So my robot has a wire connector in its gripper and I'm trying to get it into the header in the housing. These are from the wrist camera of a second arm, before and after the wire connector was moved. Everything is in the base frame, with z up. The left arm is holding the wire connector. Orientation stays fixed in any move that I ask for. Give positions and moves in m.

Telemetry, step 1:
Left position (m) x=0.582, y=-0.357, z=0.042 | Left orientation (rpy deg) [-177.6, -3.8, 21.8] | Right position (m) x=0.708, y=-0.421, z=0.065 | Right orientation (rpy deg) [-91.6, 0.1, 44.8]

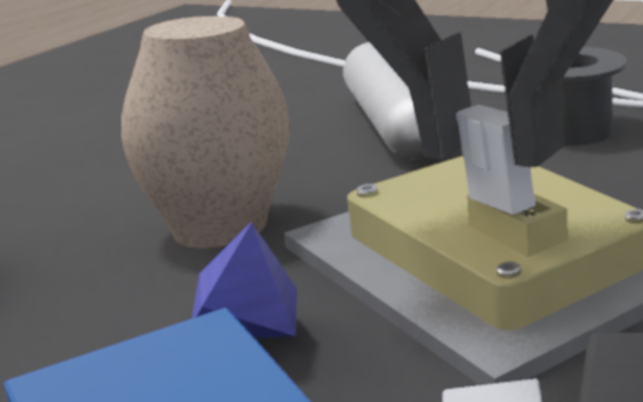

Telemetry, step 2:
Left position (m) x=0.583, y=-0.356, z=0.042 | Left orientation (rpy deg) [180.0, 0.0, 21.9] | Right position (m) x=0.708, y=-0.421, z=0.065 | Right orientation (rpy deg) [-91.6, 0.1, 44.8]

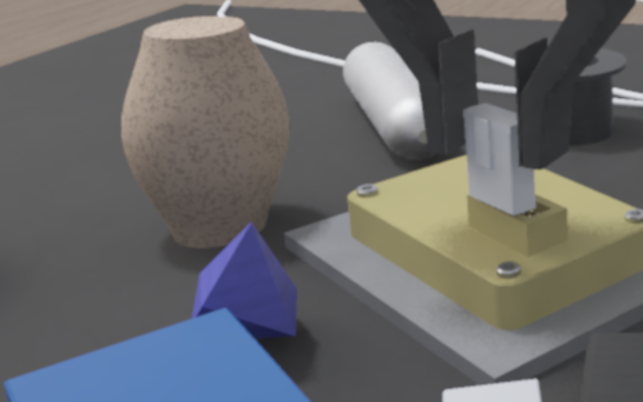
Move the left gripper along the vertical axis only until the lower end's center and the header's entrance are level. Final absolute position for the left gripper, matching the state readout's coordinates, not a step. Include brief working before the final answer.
Now at x=0.583, y=-0.356, z=0.042
Move by x=0.000, y=0.000, z=-0.001
x: 0.583 + 0.000 = 0.583
y: -0.356 + 0.000 = -0.356
z: 0.042 - 0.001 = 0.041
Answer: x=0.583, y=-0.356, z=0.041

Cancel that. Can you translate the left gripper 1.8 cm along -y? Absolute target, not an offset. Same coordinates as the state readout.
x=0.583, y=-0.374, z=0.042
